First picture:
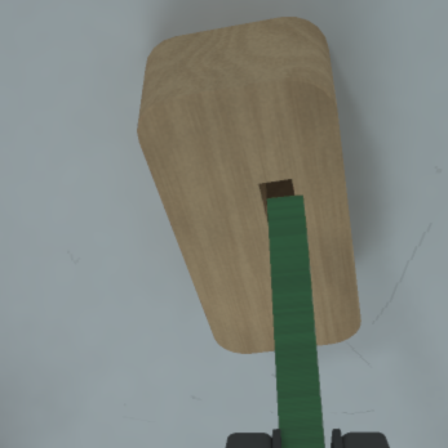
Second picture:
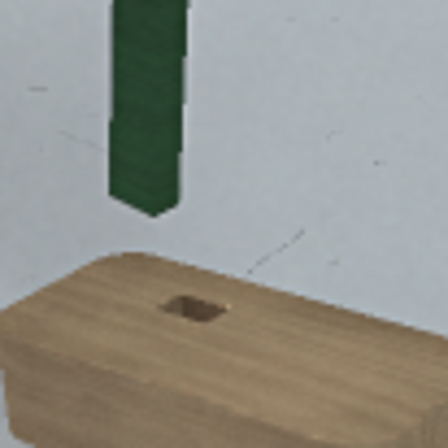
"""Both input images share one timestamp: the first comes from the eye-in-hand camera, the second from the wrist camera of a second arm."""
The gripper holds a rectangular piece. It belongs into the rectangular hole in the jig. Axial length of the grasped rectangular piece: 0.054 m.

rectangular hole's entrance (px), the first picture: [279, 201]
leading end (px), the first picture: [287, 212]
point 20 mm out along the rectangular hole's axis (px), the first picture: [283, 277]
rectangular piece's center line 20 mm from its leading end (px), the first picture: [294, 313]
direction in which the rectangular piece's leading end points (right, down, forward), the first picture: [-0.03, -0.87, 0.49]
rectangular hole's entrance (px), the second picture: [192, 308]
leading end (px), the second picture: [143, 202]
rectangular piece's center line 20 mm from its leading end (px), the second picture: [147, 89]
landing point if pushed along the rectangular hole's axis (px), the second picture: [151, 287]
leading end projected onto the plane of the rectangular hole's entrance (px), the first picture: [283, 155]
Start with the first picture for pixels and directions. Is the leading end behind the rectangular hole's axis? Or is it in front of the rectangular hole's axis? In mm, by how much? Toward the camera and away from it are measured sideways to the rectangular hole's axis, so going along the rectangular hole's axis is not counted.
11.3 mm in front
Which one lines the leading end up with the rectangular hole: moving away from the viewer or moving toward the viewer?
away
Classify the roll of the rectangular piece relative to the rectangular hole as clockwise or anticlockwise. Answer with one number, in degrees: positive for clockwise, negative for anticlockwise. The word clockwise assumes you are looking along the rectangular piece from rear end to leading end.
3
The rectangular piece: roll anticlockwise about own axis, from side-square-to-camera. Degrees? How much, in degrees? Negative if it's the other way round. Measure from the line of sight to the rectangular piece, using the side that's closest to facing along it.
3
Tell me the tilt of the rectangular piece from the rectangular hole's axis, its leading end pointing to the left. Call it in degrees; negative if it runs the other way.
0
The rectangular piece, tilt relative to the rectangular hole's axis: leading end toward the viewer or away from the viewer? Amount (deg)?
9° toward
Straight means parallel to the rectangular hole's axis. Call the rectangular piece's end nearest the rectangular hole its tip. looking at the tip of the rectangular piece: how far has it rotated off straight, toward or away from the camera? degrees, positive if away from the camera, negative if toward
-9°
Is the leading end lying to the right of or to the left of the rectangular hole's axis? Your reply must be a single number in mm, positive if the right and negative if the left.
1.4
